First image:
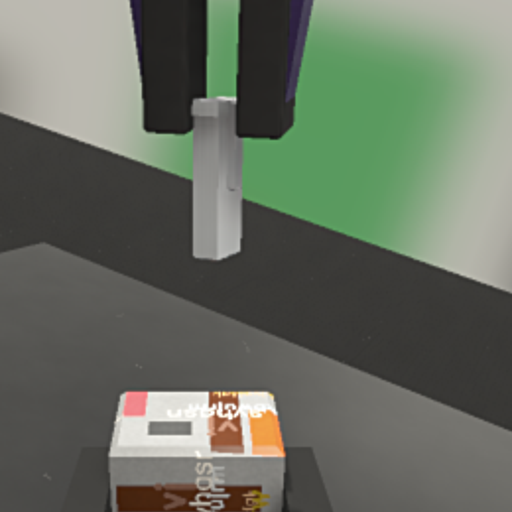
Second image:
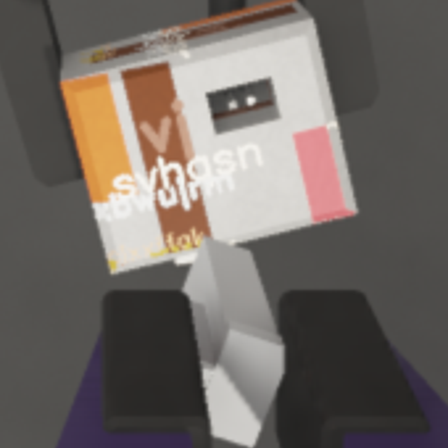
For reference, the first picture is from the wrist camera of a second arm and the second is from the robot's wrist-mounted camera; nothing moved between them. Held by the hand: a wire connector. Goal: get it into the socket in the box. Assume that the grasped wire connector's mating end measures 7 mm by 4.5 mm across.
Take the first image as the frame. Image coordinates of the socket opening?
(169, 428)
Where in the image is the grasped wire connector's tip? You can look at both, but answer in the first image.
(216, 255)
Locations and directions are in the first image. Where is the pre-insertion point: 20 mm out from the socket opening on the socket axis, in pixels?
(167, 313)
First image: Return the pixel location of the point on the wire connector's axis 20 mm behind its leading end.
(218, 121)
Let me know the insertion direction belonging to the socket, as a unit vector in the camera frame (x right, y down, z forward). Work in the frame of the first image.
[0.00, 0.89, 0.45]
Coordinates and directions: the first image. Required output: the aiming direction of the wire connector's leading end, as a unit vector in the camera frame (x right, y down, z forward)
[0.00, 0.90, 0.43]
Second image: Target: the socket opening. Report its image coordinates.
(243, 106)
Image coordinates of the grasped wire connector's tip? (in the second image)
(213, 276)
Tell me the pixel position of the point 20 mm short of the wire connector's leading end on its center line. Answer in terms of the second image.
(237, 371)
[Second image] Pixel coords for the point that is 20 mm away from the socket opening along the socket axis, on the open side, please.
(266, 154)
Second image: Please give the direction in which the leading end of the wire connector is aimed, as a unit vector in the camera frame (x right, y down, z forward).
[-0.02, -0.23, 0.97]
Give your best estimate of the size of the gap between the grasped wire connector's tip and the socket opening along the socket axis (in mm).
27 mm
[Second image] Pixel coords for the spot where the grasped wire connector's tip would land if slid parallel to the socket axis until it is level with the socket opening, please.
(191, 192)
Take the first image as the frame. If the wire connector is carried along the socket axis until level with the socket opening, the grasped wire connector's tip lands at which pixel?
(215, 406)
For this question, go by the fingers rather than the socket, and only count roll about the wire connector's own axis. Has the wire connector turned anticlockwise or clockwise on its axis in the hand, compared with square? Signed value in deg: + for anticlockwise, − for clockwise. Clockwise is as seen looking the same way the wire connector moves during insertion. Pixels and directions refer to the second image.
-19
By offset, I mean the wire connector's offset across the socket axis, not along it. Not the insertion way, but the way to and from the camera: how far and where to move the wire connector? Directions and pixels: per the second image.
7 mm closer to the camera
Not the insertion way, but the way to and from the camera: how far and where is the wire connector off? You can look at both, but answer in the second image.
7 mm too far from the camera
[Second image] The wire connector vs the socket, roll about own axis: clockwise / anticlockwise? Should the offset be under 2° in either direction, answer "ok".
Anticlockwise
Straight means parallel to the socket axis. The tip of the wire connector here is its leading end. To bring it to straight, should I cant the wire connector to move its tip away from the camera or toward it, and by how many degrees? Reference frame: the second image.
Tip away from the camera, 2°
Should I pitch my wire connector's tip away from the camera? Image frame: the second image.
Yes.
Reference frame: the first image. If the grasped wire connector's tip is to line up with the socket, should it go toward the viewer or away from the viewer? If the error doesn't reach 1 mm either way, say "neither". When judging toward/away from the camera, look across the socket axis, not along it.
Toward
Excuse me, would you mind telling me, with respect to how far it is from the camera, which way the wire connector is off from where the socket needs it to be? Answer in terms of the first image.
Too far from the camera
